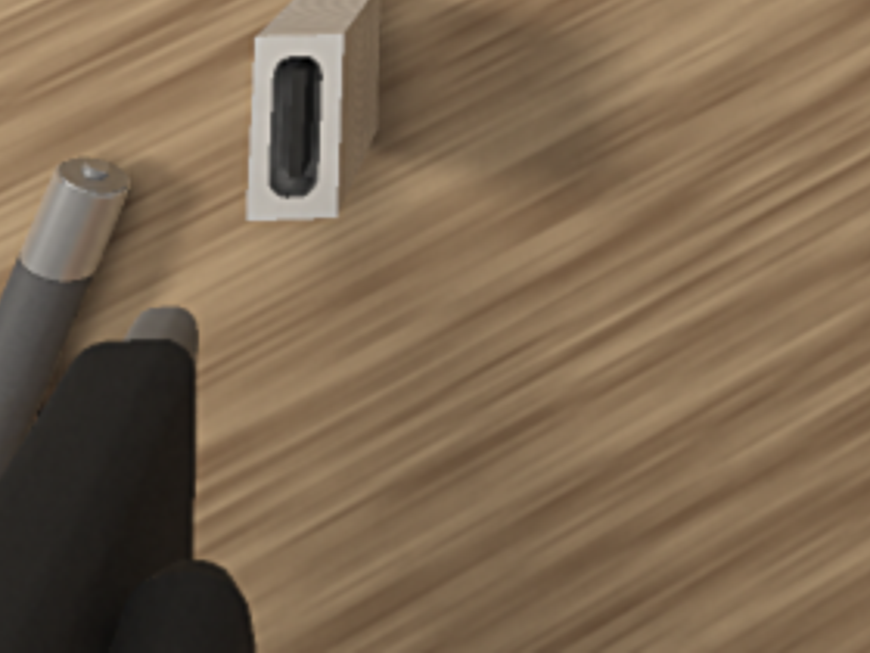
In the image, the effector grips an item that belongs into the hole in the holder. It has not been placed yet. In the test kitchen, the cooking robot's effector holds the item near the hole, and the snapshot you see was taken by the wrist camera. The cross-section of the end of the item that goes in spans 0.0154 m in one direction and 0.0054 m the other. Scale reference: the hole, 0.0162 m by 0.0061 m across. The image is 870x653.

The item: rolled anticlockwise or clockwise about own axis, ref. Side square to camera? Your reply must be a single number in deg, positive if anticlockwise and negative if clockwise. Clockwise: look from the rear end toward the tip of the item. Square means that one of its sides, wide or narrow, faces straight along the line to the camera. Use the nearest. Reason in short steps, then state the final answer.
Across its tip, its midline runs from x=130, y=404 to x=198, y=400
Square to the camera, that would run from x=134, y=389 to x=195, y=415
So it's rolled about 26° anticlockwise
=> 26
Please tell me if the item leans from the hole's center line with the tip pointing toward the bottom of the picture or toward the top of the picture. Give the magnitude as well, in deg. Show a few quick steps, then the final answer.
Tip at x=164, y=402
10 mm back along its center line: x=113, y=509
If it were straight, that would be at x=115, y=486
The difference has a component of 23.6 px toward the bottom of the picture
At about 16.07 px/mm, that's 23.6 / 16.07 = 1.5 mm
Its rear end leans asin(1.5 / 10) = 9° that way, so its tip points toward the top of the picture
=> 9° up
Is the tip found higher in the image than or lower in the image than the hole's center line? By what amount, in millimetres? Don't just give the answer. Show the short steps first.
Tip at x=164, y=402, hole at x=295, y=126
Gap along the axis ≈ 45.3 mm
Pushed straight in, it lands at x=296, y=179
Its miss has a component of 53.5 px toward the bottom of the picture
Scale that way ≈ 8.9 px/mm
Offset = 53.5 / 8.9 = 6.0 mm
=> 6.0 mm lower
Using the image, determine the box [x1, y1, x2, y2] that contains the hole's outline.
[267, 54, 323, 199]
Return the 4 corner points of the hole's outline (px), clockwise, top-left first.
x=273, y=56, x=323, y=54, x=317, y=196, x=267, y=199
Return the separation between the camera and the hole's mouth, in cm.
15.7 cm
